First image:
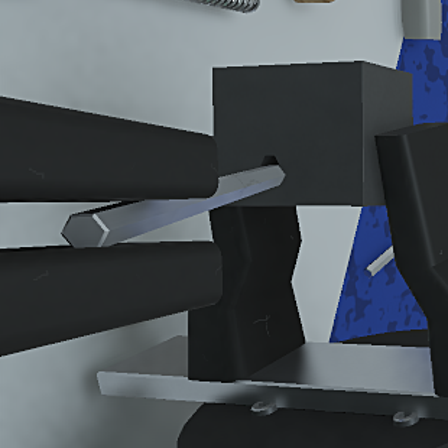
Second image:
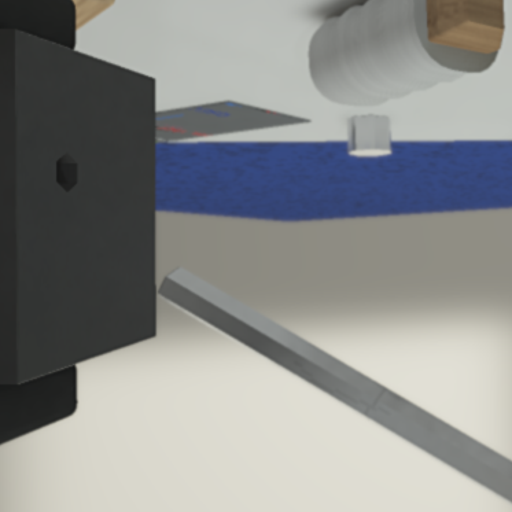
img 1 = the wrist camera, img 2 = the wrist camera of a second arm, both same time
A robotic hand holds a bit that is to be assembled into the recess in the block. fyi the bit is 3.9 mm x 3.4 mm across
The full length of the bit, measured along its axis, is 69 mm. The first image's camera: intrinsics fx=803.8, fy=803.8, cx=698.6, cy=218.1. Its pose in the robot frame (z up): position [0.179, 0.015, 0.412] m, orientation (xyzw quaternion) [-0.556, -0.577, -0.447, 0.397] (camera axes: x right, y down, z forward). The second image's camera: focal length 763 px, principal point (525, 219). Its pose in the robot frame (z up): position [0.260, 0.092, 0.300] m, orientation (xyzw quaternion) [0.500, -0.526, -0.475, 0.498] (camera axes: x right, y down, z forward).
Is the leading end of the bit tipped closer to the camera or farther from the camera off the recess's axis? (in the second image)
Farther

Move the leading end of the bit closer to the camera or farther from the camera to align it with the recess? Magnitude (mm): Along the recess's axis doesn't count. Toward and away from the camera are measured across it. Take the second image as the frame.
2.1 mm farther

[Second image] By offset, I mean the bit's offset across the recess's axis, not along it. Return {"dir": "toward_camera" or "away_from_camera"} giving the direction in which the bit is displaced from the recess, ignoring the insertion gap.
{"dir": "toward_camera"}

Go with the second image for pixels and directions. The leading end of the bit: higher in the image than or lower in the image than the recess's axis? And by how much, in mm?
11.4 mm lower

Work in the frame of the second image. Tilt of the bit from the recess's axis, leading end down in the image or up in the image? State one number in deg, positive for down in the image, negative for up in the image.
-28

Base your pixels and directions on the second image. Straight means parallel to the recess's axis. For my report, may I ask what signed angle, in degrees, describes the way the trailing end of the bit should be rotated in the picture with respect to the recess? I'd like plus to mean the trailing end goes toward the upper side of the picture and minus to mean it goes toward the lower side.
+28°
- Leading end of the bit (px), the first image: (273, 175)
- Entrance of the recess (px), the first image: (270, 165)
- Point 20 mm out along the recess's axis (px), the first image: (180, 160)
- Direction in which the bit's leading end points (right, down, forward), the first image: [-0.25, -0.13, 0.96]
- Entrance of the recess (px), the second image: (67, 172)
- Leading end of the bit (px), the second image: (170, 282)
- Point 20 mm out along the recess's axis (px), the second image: (256, 173)
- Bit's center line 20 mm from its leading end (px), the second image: (335, 379)
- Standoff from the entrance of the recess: 11.9 mm
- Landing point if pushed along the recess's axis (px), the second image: (53, 281)
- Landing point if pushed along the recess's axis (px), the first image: (320, 177)

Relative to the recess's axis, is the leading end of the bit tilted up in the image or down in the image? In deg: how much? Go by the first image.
5° up

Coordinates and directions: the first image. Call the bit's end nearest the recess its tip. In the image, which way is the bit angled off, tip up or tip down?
Tip up
